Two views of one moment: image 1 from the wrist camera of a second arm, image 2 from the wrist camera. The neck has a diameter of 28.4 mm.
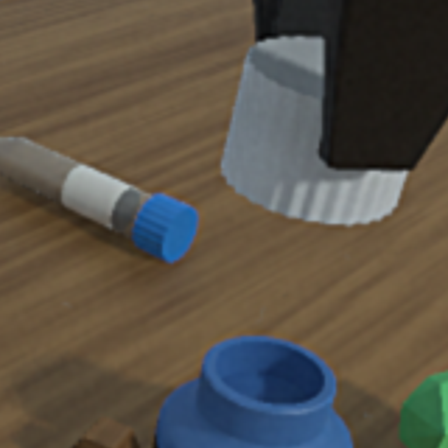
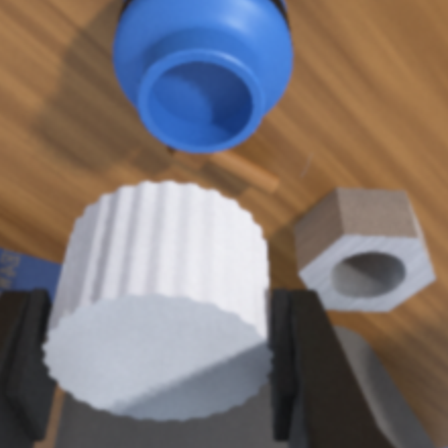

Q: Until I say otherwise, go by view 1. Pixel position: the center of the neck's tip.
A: (269, 371)
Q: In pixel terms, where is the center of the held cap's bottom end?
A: (308, 181)
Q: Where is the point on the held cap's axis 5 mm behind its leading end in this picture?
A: (315, 157)
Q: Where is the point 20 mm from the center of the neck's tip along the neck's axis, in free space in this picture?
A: (289, 290)
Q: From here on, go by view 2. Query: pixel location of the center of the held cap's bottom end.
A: (169, 253)
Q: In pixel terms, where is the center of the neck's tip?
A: (200, 106)
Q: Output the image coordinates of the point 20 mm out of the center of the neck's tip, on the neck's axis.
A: (196, 168)
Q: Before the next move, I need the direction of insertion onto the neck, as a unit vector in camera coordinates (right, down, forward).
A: [0.01, -0.71, 0.71]
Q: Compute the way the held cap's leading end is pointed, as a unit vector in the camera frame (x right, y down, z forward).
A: [0.00, -0.68, 0.74]
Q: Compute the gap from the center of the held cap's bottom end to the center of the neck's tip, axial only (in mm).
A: 41.8 mm
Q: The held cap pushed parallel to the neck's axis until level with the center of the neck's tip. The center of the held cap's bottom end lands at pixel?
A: (182, 106)
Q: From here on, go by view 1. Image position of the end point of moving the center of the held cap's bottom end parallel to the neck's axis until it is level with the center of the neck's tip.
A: (264, 360)
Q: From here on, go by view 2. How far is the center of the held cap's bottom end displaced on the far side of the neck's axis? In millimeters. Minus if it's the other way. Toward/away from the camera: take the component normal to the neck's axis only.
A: 0.5
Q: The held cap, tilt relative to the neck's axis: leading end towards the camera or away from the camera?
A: Away
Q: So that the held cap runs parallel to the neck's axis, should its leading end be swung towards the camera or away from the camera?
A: Towards
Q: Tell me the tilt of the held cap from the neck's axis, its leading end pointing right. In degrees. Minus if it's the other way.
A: 0
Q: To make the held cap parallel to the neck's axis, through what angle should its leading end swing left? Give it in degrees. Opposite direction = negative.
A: 0
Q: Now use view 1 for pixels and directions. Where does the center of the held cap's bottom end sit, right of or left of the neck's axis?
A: Left
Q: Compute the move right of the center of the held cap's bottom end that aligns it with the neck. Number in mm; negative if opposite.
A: 1.6
